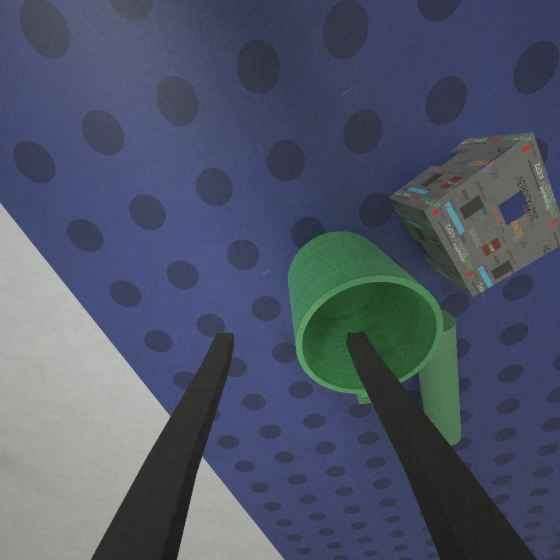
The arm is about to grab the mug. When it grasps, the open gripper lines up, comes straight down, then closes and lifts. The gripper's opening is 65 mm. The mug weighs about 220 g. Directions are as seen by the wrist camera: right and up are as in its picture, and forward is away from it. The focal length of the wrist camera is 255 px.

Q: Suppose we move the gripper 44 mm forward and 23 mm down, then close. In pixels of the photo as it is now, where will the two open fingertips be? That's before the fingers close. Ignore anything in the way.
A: (244, 356) and (331, 356)

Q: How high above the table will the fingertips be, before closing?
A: 51 mm

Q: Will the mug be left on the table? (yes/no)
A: yes
